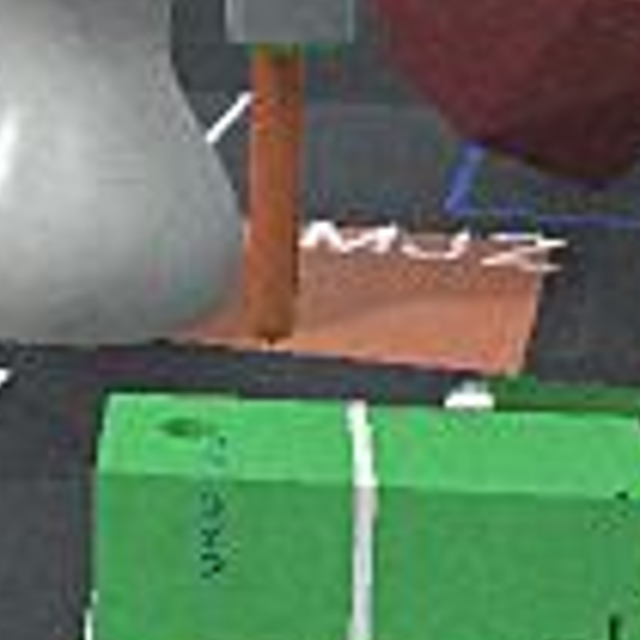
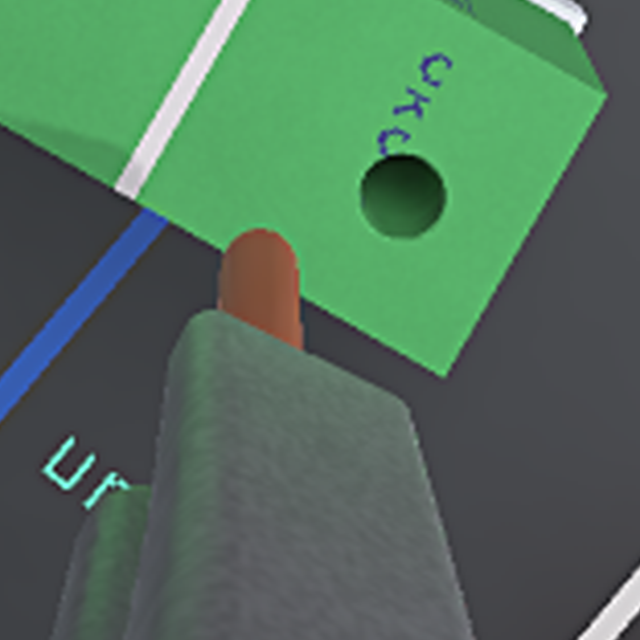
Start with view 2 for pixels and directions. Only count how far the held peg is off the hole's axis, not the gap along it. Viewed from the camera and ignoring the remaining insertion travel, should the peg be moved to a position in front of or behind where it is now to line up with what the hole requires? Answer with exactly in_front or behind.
in_front
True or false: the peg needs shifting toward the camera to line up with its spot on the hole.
True
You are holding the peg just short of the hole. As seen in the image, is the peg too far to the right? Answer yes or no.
No
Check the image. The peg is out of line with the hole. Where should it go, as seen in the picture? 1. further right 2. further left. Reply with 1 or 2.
1
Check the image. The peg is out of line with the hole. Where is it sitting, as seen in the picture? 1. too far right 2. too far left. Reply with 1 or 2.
2
